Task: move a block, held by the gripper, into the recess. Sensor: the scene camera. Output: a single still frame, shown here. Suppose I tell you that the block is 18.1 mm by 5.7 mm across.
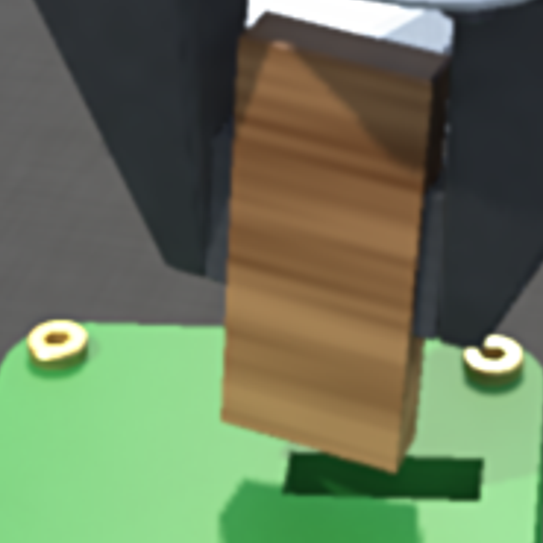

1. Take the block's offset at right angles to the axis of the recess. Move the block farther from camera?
No
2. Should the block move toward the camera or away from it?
toward
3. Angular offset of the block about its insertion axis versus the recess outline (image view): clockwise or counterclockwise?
clockwise
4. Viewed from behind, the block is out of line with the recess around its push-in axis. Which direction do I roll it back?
Counterclockwise
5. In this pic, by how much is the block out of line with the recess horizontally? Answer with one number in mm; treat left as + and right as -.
+6.3 mm
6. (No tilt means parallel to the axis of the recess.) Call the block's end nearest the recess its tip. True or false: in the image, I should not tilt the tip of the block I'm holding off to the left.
True
